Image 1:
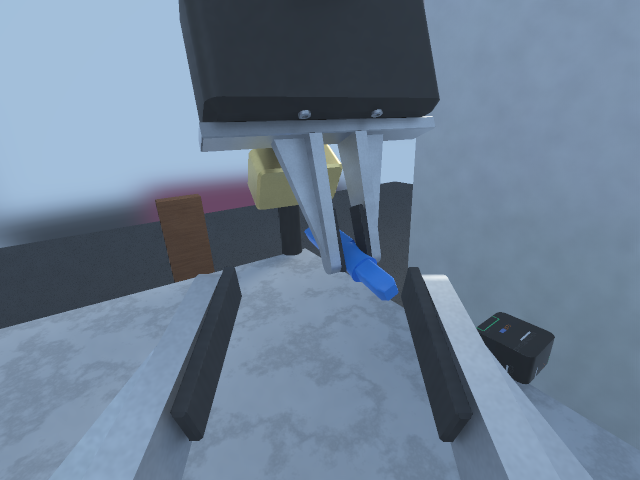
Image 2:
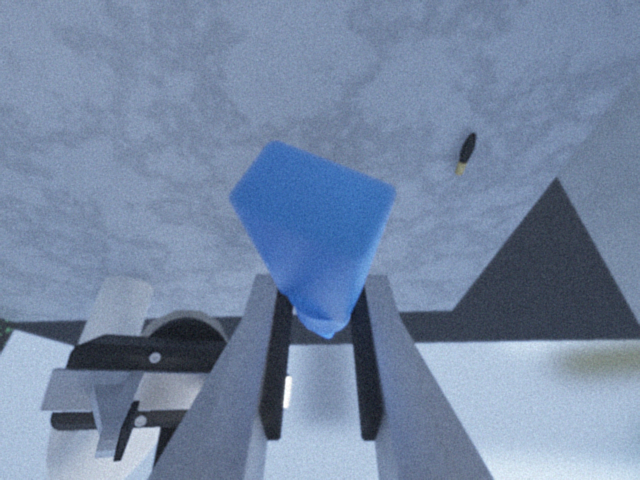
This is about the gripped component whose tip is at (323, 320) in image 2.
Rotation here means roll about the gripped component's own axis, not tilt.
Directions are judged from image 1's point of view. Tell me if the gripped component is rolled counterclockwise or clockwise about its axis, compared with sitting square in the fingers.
counterclockwise
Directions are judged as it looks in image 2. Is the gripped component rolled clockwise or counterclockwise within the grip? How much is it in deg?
clockwise, 27 degrees
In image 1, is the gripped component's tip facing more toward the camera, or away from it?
toward
